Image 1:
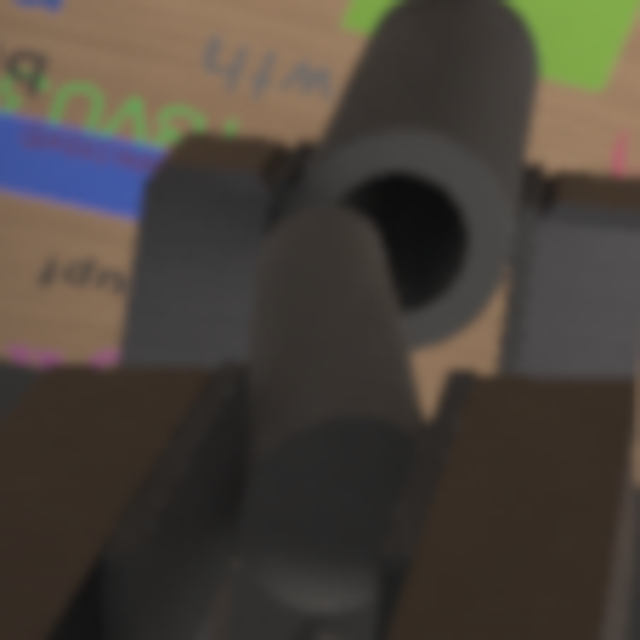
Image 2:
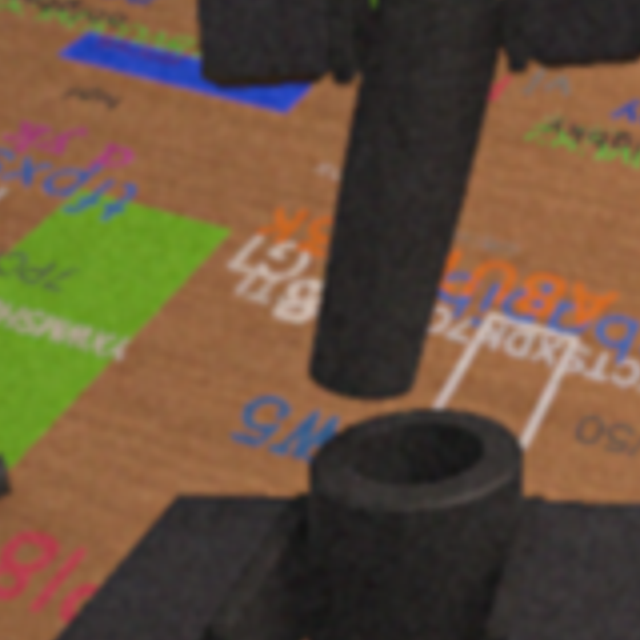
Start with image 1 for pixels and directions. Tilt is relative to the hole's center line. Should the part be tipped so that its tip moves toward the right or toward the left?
Its tip should move toward the right.

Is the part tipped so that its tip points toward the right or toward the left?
Its tip points toward the left.

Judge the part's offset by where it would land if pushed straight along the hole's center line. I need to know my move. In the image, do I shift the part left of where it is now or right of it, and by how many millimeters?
Right of it, 5.2 mm

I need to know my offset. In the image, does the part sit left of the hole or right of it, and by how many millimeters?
Left of it, 5.2 mm

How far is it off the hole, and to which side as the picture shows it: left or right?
5.2 mm to the left
